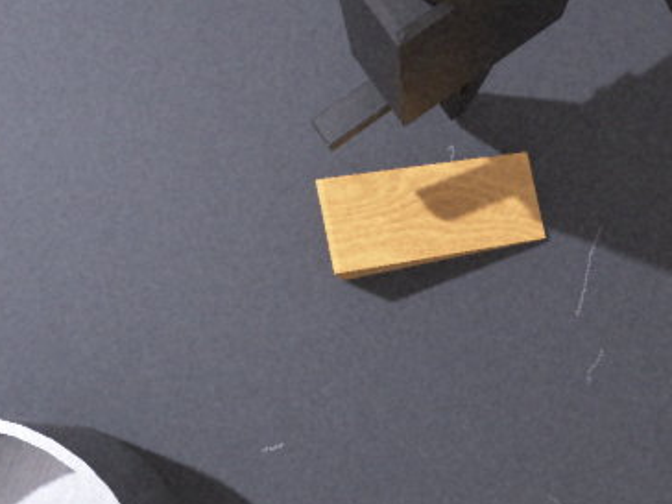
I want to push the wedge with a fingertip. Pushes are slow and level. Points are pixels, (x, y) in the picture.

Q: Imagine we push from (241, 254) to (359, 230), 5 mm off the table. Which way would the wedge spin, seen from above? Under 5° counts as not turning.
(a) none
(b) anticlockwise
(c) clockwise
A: a

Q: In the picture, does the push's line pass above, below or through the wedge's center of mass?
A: Through it

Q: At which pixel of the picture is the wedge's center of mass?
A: (407, 218)
